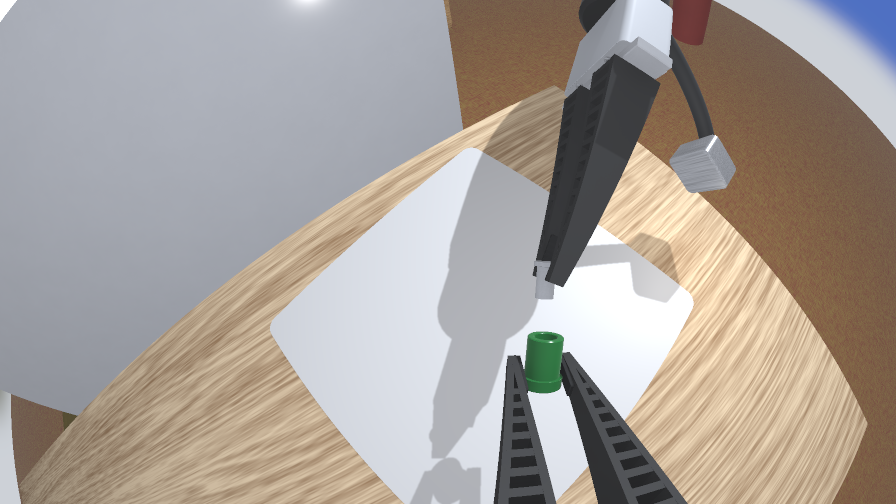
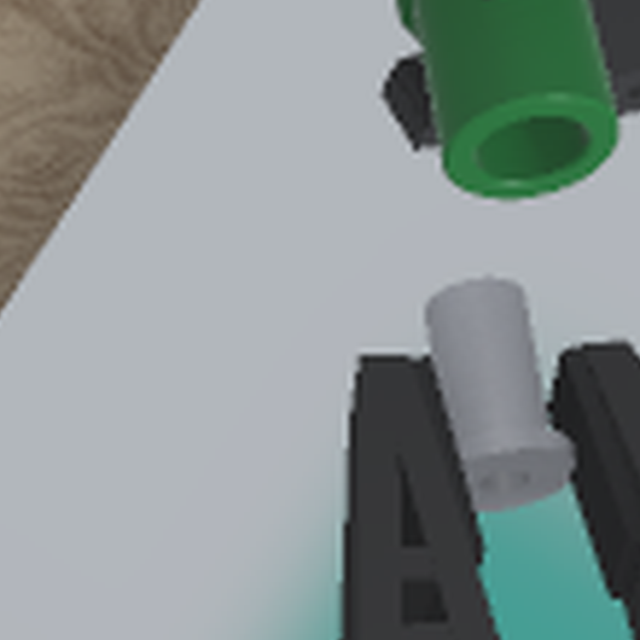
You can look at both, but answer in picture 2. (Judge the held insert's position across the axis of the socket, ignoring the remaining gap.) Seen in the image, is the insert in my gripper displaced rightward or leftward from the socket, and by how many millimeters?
Leftward, 7.6 mm

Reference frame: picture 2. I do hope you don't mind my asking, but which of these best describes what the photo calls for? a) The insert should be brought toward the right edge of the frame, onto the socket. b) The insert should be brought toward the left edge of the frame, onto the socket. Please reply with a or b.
a

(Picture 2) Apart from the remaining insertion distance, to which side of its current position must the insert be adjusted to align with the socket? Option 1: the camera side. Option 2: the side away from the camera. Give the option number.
2

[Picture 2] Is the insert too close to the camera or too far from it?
Too close
